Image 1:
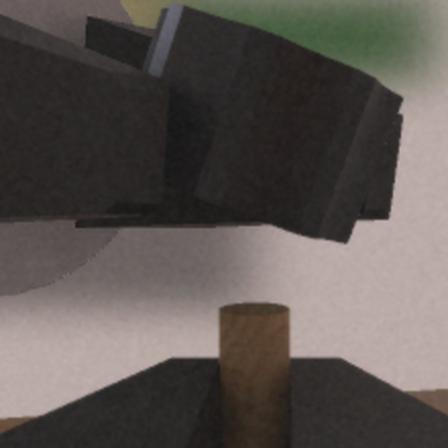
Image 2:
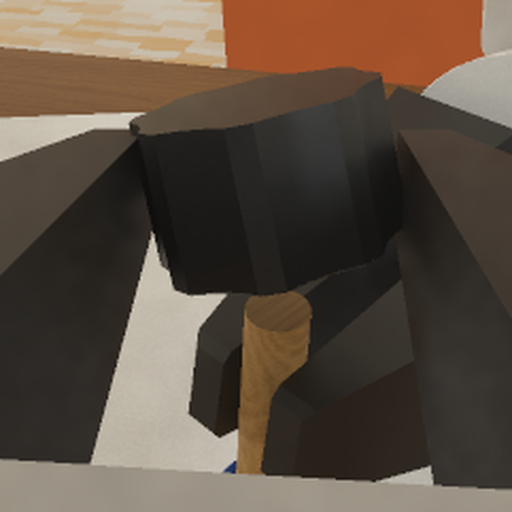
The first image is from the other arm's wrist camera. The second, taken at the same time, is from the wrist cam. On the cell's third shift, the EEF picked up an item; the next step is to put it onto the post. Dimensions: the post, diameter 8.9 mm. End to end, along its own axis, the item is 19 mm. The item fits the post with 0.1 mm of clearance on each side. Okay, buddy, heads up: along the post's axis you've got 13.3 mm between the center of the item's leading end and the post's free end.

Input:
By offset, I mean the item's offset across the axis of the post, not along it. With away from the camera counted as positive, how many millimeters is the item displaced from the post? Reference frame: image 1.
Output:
3.0 mm
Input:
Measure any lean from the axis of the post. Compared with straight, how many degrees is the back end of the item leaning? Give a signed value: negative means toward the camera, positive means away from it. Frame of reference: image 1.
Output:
-1.9°
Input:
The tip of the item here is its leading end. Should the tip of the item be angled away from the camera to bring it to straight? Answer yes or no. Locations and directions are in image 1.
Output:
no
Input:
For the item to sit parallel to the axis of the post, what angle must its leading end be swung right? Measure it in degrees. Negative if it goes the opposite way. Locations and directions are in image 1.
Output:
20.2
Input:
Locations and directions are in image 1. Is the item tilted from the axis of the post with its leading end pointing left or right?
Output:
Left
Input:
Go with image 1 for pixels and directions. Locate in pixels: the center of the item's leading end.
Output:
(232, 200)
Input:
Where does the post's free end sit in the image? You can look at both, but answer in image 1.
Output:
(254, 308)
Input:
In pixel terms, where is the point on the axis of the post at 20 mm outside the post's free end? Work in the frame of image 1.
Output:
(252, 145)
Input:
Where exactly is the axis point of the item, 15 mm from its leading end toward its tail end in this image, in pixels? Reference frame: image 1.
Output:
(273, 83)
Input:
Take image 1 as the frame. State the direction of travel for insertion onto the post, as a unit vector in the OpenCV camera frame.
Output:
[0.00, 0.98, 0.19]
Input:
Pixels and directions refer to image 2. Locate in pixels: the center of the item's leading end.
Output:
(285, 242)
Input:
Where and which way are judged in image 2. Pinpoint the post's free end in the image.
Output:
(278, 309)
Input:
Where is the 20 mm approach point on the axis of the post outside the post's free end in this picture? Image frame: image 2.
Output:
(287, 178)
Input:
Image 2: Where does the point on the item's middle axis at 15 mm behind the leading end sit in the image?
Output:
(261, 125)
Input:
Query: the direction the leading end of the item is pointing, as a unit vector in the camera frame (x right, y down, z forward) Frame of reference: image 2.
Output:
[0.19, 0.97, 0.13]
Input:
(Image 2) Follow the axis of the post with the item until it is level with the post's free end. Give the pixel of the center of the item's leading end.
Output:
(279, 329)
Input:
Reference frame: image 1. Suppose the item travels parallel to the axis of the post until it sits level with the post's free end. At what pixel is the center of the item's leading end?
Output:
(233, 304)
